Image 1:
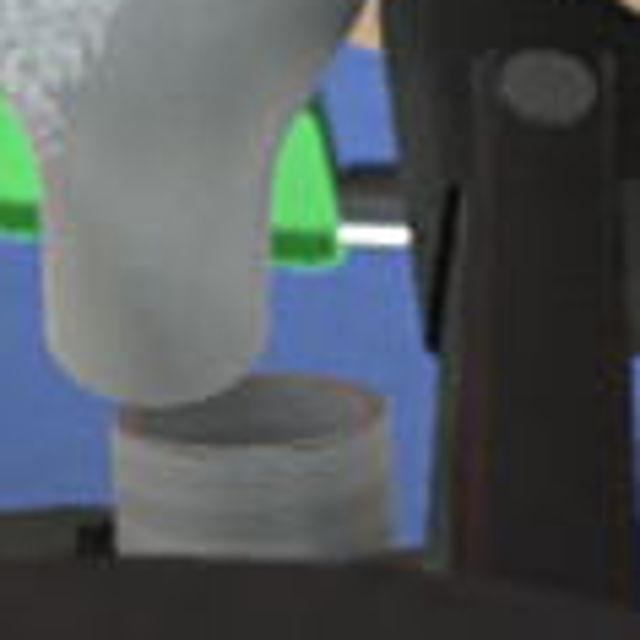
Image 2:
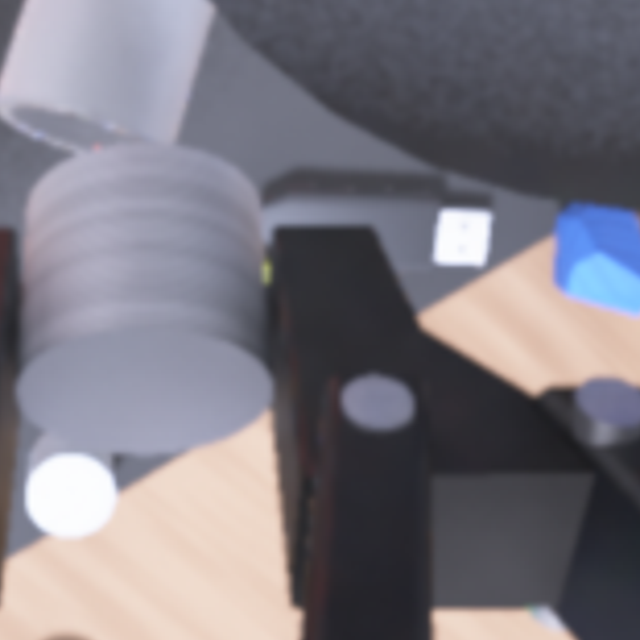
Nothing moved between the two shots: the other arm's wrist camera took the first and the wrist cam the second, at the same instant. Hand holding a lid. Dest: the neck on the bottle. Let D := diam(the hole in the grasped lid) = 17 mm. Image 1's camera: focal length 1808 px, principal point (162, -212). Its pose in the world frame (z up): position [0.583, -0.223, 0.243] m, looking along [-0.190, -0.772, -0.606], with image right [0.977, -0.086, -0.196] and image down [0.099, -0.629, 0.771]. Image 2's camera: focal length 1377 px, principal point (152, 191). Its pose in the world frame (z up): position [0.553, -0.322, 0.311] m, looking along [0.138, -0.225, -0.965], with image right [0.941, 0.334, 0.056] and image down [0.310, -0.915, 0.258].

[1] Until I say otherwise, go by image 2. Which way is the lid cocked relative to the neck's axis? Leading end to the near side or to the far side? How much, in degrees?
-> 28° to the far side
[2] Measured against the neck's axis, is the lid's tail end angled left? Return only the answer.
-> No
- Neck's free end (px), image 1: (157, 324)
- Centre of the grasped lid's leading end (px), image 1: (249, 409)
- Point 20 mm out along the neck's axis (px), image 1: (157, 519)
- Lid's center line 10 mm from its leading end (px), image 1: (258, 552)
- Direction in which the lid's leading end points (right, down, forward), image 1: [-0.06, -1.00, 0.05]
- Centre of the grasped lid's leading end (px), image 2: (144, 213)
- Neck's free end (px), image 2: (80, 134)
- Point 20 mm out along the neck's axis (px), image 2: (10, 358)
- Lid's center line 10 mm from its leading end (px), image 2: (144, 313)
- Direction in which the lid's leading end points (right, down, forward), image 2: [-0.01, -0.80, 0.61]
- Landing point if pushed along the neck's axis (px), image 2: (161, 157)
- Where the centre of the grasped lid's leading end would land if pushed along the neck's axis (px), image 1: (251, 356)
